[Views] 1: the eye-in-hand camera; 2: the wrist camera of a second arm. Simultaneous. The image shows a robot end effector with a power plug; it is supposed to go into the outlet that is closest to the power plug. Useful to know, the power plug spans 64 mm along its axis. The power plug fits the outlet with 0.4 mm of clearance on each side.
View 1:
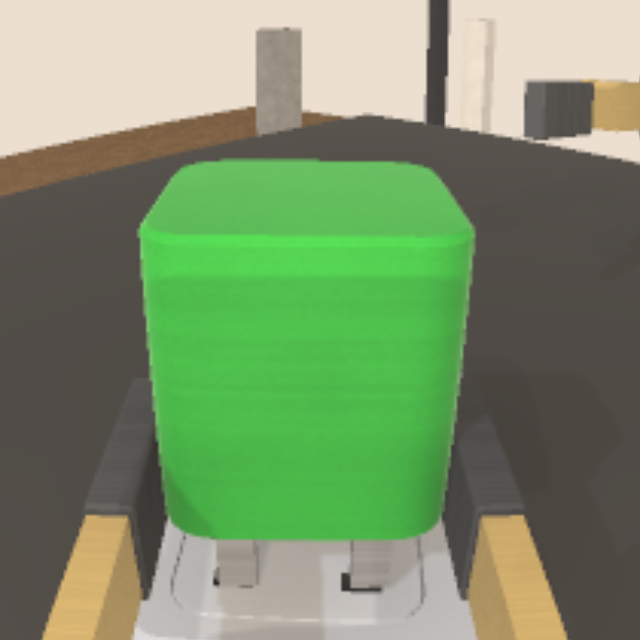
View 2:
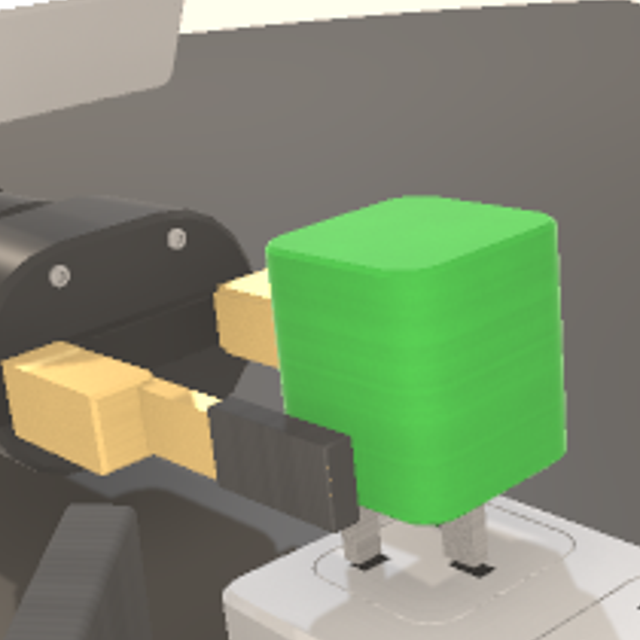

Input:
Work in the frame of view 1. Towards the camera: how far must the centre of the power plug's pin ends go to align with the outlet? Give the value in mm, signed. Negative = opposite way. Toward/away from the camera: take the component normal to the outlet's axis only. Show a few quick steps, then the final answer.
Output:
View 1: tip at [303, 544], outlet at [300, 544]
View 2: tip at [437, 548], outlet at [444, 555]
Let g be the gap along the axis, d the offset away from view 1's camera, and s the offset to the right in view 1
s ≈ 0.5 mm
In view 1 it looks 0.0 mm out along the axis: 0.74 g + 0.67 d = 0.0
In view 2 it looks 1.3 mm out along the axis: 0.88 g - 0.33 d - 0.34 s = 1.3
Solving: g = 1.2 mm, d = -1.3 mm
Answer: -1.3
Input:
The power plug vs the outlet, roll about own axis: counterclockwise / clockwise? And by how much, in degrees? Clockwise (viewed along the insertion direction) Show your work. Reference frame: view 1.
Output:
Across its tip, its midline runs from [225, 543] to [382, 544]
Matched to the outlet, that would run from [225, 540] to [382, 547]
So it's rolled about 3° counterclockwise
Answer: Counterclockwise, 3°
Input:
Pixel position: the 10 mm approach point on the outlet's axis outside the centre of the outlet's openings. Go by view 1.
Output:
[300, 502]
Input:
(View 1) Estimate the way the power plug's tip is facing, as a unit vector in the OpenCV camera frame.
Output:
[-0.01, 0.91, 0.40]
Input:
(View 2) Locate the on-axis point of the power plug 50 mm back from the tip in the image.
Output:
[417, 306]
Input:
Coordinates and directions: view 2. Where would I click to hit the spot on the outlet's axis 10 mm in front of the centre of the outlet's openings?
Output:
[441, 509]
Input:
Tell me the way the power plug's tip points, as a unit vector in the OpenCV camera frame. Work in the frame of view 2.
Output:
[0.07, 0.93, 0.36]
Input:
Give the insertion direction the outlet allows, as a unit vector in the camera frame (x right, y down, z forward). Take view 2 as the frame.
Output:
[0.07, 0.93, 0.36]
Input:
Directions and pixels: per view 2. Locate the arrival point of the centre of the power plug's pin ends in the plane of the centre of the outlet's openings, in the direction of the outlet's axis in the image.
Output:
[437, 554]
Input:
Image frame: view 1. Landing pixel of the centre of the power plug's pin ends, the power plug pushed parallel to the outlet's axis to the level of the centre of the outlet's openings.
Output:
[303, 549]
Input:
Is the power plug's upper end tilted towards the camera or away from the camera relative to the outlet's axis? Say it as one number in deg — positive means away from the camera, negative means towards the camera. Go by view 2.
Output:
0
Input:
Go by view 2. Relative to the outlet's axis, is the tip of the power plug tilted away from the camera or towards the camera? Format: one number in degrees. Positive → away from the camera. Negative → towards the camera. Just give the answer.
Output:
0
